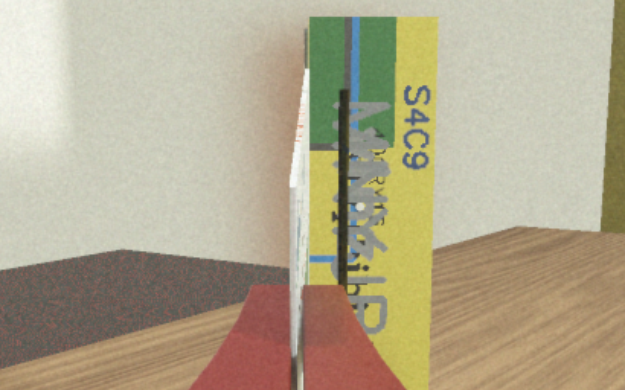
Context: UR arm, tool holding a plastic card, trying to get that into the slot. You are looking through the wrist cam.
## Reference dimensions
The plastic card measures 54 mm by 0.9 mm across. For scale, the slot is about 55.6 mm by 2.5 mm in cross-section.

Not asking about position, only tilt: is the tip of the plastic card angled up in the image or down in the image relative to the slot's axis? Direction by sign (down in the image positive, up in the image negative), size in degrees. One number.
-11.9

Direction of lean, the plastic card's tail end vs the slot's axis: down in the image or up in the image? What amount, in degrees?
down, 11.9°

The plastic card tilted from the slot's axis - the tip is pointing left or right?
right

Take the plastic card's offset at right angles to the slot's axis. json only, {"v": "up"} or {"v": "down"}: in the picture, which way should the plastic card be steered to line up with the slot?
{"v": "down"}

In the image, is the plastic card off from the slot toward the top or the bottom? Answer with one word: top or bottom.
top
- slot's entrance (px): [343, 206]
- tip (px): [307, 192]
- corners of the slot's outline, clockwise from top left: [338, 89], [349, 89], [347, 318], [337, 318]
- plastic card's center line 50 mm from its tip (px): [300, 275]
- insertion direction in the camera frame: [0.00, -0.19, 0.98]
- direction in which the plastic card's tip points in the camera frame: [0.03, -0.39, 0.92]
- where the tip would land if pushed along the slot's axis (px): [306, 185]
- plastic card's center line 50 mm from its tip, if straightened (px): [310, 217]
